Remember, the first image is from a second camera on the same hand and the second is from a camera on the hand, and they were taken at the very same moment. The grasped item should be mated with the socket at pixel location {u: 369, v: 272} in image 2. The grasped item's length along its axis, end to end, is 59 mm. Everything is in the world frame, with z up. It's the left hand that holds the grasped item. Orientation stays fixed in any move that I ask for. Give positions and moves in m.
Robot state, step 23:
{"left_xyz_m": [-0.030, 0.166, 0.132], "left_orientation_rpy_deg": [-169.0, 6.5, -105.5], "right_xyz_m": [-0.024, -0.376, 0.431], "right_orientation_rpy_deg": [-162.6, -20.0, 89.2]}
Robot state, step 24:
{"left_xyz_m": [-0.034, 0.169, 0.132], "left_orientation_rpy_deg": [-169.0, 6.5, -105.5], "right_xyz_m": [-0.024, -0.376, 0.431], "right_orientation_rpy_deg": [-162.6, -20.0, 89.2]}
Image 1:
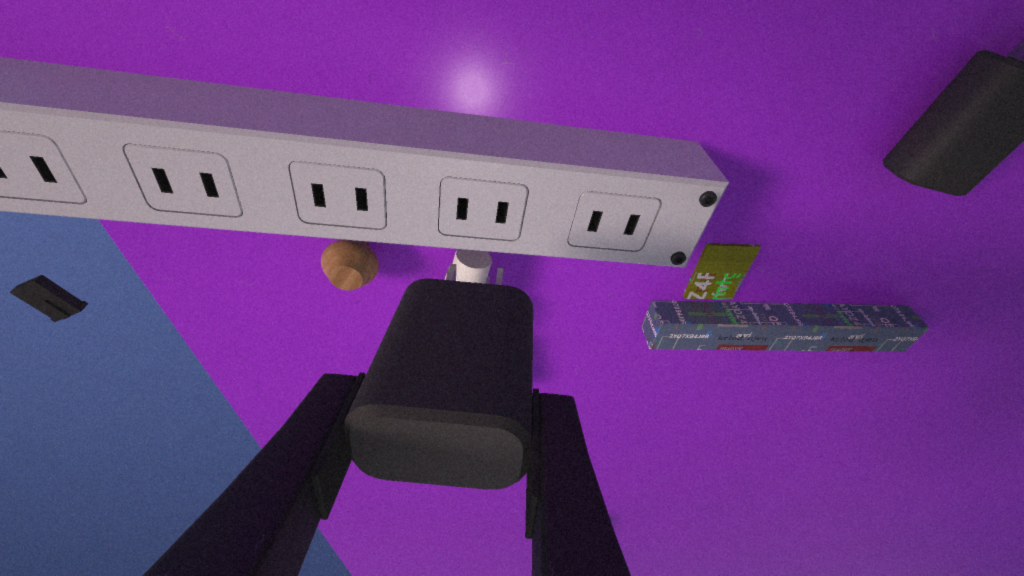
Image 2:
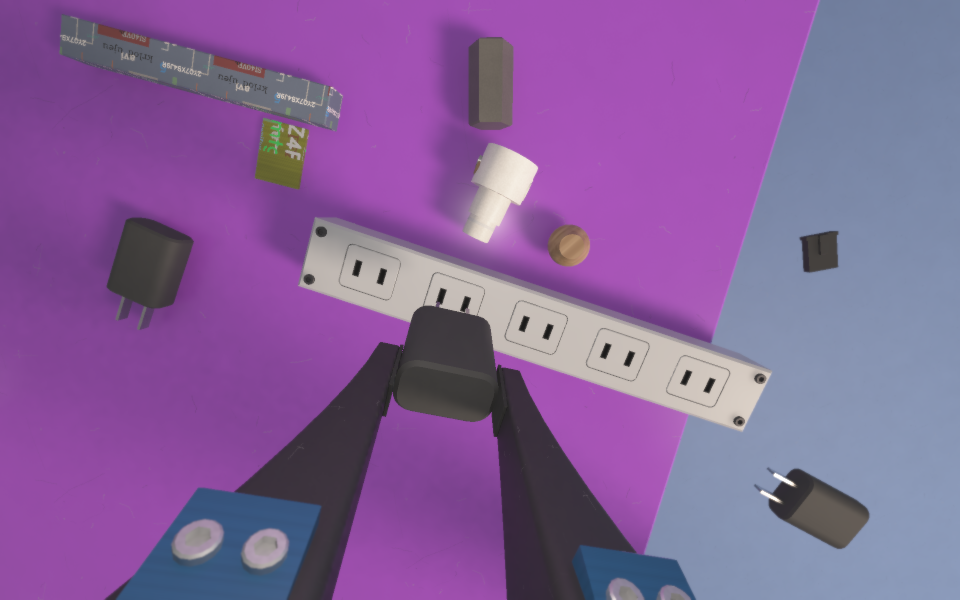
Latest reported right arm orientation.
[-162.6, -20.0, 89.2]
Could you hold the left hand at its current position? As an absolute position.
[-0.034, 0.169, 0.132]
